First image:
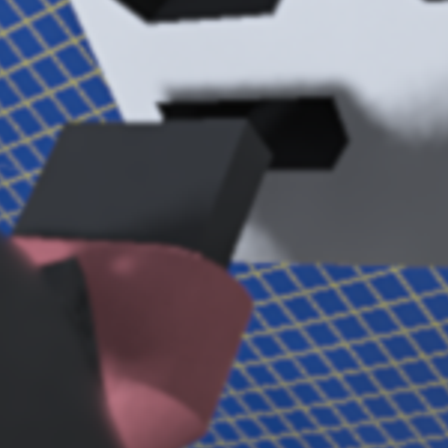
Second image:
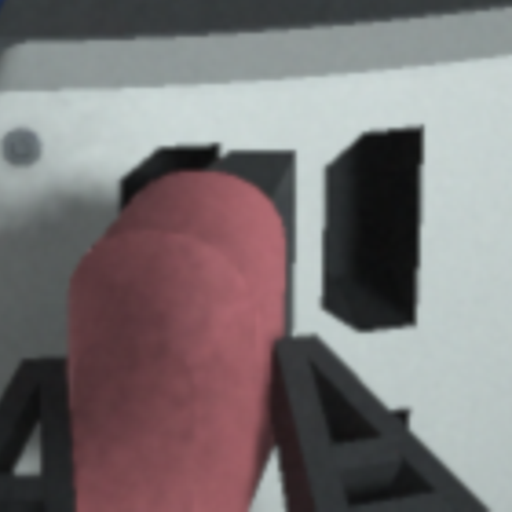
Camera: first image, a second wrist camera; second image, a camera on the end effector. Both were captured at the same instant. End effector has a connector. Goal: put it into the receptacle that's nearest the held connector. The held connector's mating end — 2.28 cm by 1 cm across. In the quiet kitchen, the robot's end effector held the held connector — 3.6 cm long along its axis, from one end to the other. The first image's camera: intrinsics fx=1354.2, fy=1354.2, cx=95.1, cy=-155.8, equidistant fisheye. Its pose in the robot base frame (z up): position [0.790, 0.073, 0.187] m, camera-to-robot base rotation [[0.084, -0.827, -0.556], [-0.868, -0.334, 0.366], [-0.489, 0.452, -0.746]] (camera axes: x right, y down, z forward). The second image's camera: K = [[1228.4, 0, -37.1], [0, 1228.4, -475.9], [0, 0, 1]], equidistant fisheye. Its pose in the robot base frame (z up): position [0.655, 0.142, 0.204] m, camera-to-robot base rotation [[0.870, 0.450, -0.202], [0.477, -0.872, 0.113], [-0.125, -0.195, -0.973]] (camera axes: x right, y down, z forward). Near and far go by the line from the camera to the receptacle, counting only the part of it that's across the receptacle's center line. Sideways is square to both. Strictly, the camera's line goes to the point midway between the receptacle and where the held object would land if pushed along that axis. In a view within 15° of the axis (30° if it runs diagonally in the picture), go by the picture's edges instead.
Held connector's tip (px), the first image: (174, 148)
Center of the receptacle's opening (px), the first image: (255, 135)
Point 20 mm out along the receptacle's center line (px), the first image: (173, 255)
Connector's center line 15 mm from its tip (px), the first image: (122, 269)
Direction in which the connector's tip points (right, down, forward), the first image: [0.37, -0.68, 0.63]
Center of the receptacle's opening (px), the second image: (170, 250)
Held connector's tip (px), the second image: (242, 261)
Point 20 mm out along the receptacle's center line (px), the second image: (178, 334)
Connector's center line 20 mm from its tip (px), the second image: (190, 354)
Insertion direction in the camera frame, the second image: [0.13, 0.20, 0.97]
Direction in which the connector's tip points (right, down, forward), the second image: [0.40, 0.18, 0.90]
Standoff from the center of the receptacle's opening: 10.2 mm
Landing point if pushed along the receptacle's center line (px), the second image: (232, 223)
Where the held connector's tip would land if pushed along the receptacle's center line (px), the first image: (216, 91)

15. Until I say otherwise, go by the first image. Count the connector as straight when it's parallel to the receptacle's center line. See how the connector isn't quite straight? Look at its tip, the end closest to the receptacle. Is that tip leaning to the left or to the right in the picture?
Left

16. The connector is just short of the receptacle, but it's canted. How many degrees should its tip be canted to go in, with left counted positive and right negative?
-12°

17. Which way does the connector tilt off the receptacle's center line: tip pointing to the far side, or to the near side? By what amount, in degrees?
Near side, 12°

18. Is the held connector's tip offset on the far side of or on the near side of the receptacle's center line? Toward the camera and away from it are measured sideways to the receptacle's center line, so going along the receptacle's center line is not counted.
Near side

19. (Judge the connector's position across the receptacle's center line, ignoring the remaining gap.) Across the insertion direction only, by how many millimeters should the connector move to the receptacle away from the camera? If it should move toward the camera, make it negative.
+2.3 mm

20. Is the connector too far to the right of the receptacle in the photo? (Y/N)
N

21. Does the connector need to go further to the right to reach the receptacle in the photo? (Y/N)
Y
